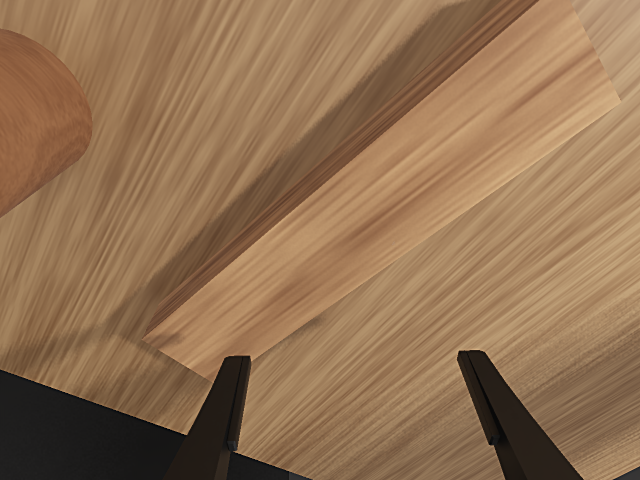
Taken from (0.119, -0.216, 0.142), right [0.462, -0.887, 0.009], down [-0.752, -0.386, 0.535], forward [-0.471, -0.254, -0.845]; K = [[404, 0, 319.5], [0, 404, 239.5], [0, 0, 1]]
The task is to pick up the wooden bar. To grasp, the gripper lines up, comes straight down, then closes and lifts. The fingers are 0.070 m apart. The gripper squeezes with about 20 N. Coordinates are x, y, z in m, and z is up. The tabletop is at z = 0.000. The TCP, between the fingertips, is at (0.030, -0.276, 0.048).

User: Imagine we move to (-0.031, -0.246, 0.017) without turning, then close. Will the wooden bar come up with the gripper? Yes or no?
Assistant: No

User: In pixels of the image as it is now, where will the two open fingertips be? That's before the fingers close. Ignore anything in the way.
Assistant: (145, 368) and (299, 365)

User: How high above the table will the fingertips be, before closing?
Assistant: 0.017 m

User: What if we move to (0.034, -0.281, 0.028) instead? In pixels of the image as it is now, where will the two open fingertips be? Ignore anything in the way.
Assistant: (271, 316) and (456, 312)

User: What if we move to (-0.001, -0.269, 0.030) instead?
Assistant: (211, 366) and (382, 362)

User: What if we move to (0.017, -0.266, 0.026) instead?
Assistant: (220, 328) and (397, 324)
